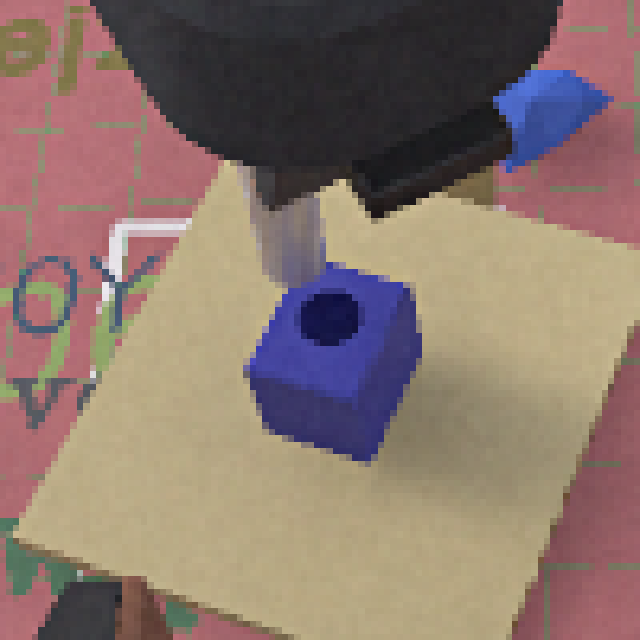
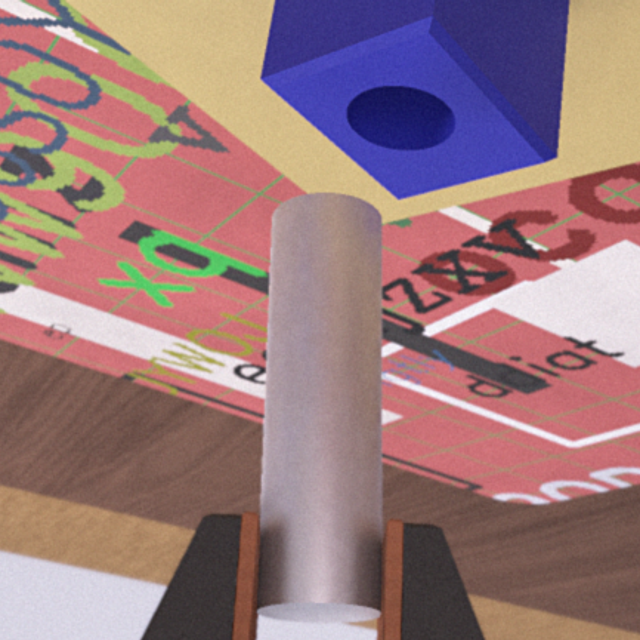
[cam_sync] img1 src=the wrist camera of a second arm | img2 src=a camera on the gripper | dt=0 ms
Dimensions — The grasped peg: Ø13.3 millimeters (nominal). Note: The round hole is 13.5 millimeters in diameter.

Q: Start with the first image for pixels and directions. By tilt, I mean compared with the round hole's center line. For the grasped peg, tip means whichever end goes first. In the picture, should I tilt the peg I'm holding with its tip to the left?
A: No

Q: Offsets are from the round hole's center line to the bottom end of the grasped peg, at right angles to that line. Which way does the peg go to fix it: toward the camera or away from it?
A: Toward the camera, 6 mm.

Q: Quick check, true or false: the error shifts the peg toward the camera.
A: False

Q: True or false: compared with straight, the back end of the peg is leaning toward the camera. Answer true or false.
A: true

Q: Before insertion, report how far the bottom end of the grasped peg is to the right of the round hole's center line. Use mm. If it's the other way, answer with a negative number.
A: -4

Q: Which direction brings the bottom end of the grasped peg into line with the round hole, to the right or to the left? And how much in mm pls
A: 4 mm right
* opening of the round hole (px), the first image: (330, 317)
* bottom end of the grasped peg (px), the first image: (294, 257)
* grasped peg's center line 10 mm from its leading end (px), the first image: (289, 231)
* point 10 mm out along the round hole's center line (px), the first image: (322, 290)
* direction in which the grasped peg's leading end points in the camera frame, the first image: [0.01, 0.39, 0.92]
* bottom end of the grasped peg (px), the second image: (327, 221)
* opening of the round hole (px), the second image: (400, 119)
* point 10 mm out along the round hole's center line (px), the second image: (391, 190)
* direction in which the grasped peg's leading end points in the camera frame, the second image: [0.02, -0.94, 0.34]
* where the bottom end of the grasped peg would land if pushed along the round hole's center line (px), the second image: (342, 121)
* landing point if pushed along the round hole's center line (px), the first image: (305, 297)

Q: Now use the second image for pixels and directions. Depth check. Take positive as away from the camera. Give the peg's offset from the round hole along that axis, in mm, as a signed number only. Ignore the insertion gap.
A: +2

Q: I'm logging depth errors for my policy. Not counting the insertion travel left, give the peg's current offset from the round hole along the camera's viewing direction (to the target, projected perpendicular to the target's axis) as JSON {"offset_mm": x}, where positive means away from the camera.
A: {"offset_mm": 2}
